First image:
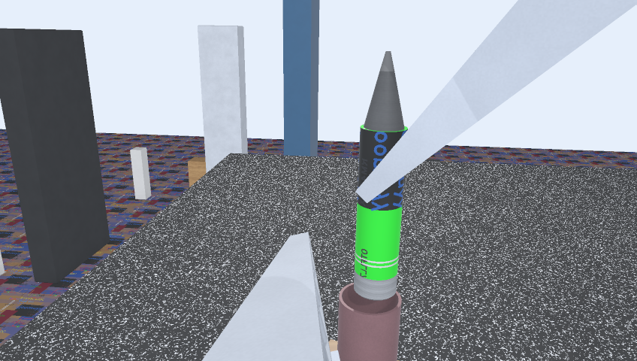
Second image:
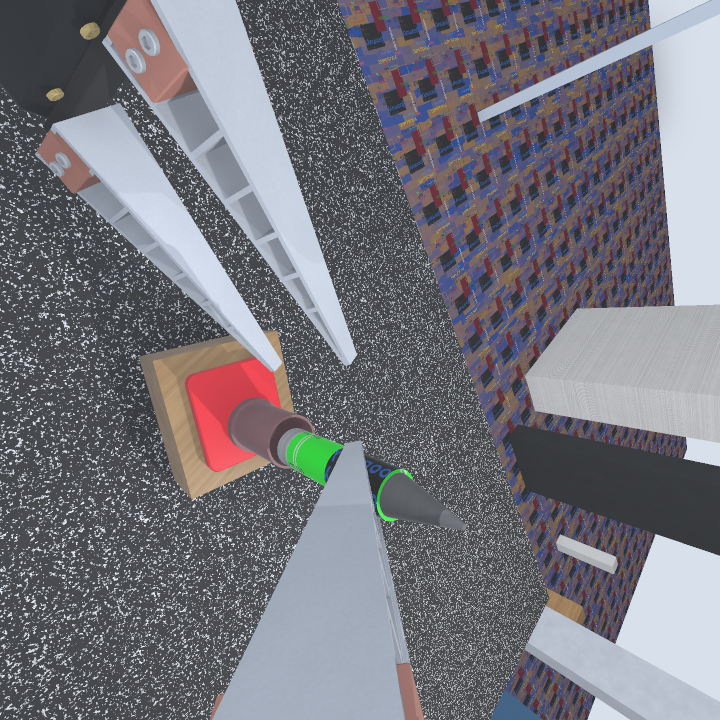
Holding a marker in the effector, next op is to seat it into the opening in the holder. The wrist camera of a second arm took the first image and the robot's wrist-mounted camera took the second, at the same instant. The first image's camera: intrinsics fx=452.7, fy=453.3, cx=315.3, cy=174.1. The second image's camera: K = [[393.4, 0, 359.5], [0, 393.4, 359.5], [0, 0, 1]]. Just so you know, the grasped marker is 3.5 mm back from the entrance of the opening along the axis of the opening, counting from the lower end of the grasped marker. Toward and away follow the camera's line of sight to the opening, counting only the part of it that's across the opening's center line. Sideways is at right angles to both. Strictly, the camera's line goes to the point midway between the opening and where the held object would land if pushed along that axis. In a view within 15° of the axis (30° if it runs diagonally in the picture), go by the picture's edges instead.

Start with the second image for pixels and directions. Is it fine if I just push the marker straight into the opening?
Yes. It's lined up and straight, so guide it straight in.
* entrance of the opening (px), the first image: (370, 297)
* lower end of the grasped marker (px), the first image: (374, 290)
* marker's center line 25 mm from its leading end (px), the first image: (377, 238)
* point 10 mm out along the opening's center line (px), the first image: (371, 277)
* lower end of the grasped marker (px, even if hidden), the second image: (293, 446)
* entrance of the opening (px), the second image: (292, 441)
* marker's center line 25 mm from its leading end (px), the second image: (320, 459)
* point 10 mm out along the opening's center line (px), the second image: (302, 446)
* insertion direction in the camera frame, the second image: [-0.64, -0.07, 0.77]
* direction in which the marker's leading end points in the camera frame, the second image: [-0.64, -0.07, 0.77]
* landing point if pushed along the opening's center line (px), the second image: (289, 444)
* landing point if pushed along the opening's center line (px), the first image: (374, 296)
